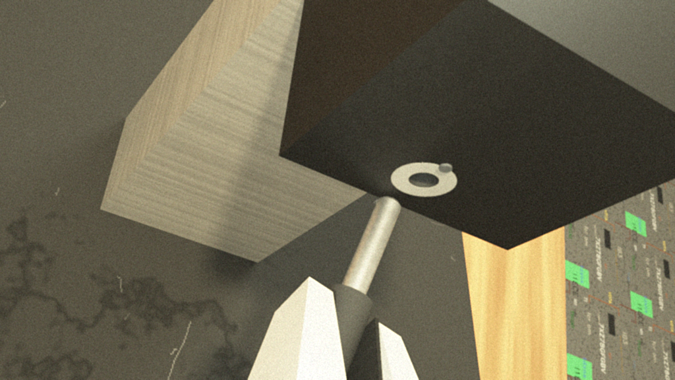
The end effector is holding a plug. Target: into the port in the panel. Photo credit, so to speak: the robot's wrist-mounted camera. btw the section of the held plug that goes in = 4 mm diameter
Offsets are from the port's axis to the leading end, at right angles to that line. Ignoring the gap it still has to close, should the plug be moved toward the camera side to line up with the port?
Yes
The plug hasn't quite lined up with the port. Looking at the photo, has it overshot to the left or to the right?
It has overshot to the left.
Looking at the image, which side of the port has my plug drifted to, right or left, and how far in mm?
Left, 5.0 mm
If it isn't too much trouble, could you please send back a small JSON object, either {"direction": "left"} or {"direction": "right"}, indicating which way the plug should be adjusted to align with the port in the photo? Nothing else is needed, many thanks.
{"direction": "right"}
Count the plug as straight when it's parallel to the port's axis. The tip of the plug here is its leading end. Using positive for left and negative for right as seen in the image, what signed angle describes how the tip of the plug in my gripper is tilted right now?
-16°
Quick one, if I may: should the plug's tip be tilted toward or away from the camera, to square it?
Toward
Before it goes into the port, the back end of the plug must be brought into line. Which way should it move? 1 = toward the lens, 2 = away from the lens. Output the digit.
2
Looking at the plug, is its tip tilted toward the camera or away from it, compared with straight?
away
